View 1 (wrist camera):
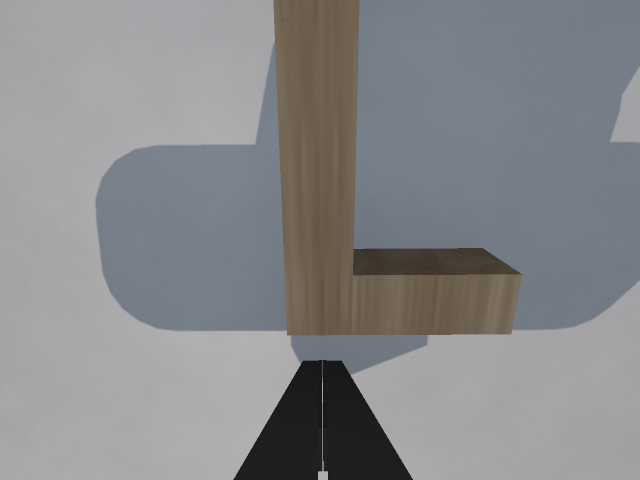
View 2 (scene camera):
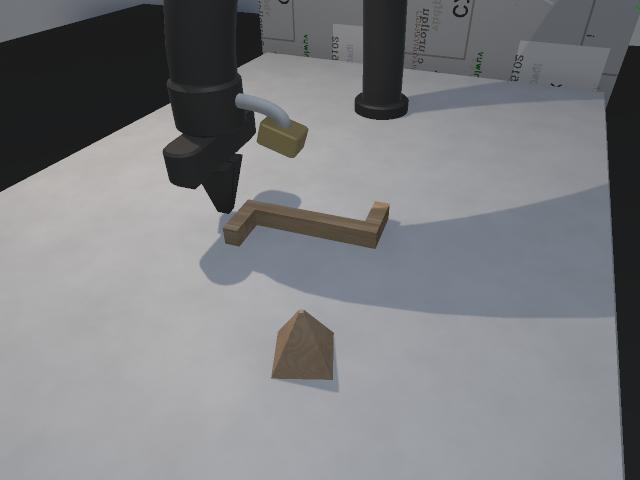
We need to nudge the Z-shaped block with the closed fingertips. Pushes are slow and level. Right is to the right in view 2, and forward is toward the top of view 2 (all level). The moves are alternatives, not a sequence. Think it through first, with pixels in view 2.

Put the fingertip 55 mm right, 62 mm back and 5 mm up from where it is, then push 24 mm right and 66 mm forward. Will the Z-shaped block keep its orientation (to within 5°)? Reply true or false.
Center of mass: (309, 223)
Path: (268, 238) to (294, 203)
Looking along the push, its line passes 30 mm left of the center of mass.
Pushing on the left turns it clockwise.
Answer: false

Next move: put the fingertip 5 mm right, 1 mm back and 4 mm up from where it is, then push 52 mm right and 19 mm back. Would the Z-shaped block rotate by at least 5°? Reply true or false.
Center of mass: (309, 223)
Path: (230, 208) to (274, 217)
The line of the push goes through the center of mass.
That leaves almost no lever to turn it.
Answer: false

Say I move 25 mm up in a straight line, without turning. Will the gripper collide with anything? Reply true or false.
Path of the gripper's tip: (225, 210) to (222, 192)
Height above the table: 6 mm to 30 mm
Nothing is in the way.
Answer: false
